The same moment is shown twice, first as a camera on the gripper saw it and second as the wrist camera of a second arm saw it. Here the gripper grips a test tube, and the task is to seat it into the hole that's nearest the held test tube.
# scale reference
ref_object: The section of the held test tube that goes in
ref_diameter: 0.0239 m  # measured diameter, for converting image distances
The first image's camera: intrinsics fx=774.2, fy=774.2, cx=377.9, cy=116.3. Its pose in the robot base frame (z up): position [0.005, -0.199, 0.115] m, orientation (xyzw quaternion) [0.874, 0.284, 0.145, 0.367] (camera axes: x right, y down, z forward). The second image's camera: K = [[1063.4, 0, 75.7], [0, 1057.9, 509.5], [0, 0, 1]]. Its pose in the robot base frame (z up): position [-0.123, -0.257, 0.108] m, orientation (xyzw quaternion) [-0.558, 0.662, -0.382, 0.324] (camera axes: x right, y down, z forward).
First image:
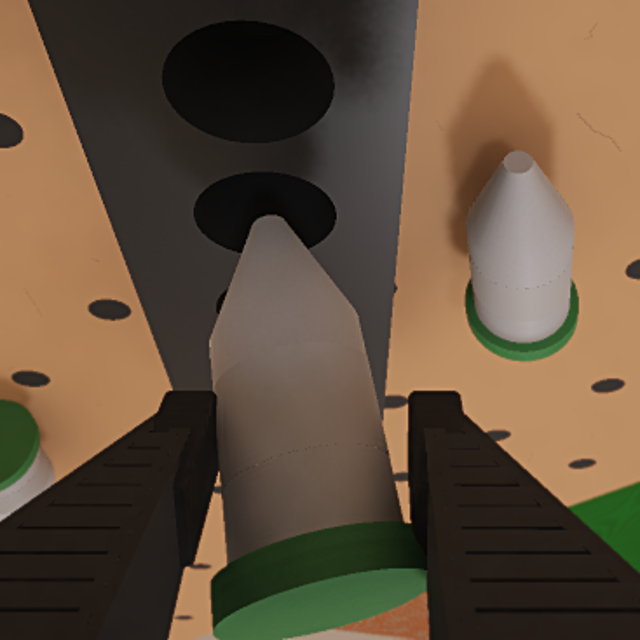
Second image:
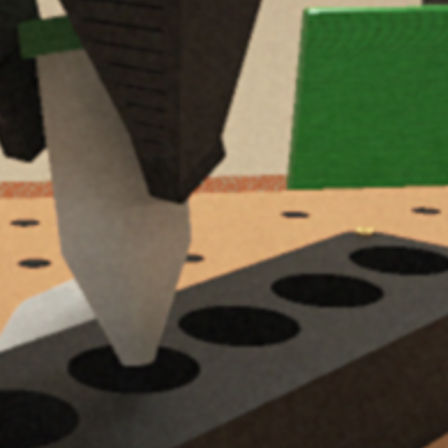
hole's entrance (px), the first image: (265, 216)
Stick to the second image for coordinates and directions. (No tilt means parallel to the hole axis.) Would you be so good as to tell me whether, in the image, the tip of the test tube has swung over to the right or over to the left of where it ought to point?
It has swung 7° over to the right.
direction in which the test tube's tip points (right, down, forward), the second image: [0.12, 0.92, 0.38]
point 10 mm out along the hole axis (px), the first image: (262, 264)
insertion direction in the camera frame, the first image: [-0.05, -0.72, 0.69]
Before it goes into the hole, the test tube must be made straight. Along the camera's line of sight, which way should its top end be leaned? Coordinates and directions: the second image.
Toward the camera
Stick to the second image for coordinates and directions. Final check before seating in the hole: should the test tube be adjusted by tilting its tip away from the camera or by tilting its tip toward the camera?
It should be adjusted by tilting its tip 7° away from the camera.
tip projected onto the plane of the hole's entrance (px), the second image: (137, 364)
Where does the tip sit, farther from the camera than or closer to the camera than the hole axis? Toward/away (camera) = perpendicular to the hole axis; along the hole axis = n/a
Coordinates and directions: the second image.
farther
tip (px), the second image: (137, 361)
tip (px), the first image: (268, 225)
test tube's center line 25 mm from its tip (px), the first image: (288, 353)
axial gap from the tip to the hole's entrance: 0.7 mm
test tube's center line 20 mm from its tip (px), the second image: (127, 254)
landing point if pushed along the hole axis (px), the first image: (268, 222)
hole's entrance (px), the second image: (133, 367)
